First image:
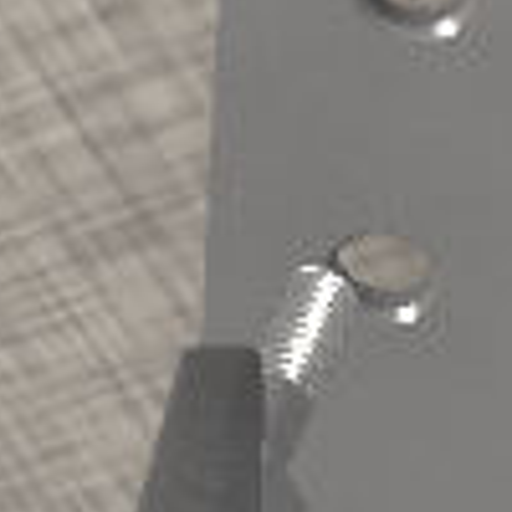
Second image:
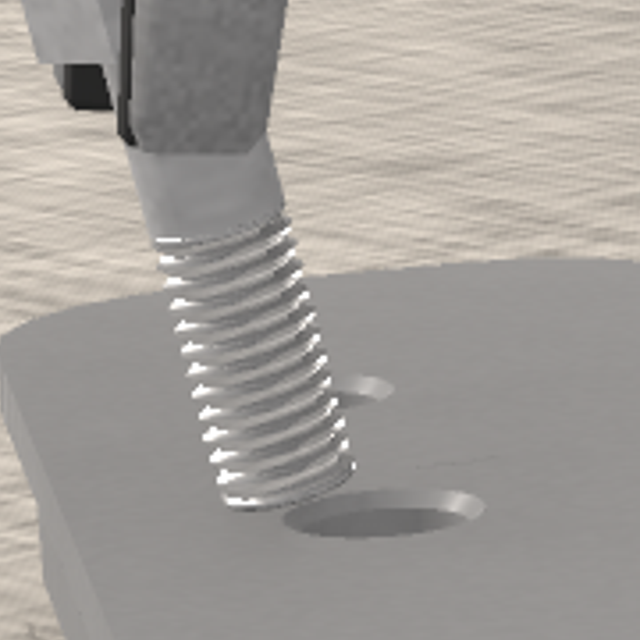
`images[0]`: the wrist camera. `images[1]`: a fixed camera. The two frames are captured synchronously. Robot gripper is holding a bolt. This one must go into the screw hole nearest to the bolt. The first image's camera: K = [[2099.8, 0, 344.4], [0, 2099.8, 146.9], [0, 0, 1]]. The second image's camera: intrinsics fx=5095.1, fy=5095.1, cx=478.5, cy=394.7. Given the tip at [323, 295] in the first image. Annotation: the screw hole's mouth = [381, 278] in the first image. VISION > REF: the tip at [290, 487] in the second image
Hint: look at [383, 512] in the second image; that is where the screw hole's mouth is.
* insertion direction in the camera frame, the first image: [0.11, -0.58, 0.81]
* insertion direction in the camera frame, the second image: [0.06, 0.98, 0.21]
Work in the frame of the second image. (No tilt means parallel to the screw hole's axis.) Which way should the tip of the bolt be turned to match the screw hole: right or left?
Left
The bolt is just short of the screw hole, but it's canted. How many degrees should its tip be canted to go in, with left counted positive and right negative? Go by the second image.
+11°
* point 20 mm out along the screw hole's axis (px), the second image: [351, 43]
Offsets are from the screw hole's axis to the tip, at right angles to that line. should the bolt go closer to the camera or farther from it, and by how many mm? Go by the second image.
farther from the camera, 1 mm
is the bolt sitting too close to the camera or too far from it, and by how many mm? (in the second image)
too close to the camera, 1 mm
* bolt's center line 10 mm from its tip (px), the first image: [279, 384]
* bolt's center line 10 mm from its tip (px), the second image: [229, 262]
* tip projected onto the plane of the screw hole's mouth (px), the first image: [326, 280]
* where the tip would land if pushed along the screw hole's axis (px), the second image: [292, 526]
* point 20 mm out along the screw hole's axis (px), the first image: [352, 470]
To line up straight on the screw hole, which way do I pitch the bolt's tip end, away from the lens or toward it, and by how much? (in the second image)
Toward the lens, 3°
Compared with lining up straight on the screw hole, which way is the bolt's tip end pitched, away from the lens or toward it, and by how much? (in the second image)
Away from the lens, 3°
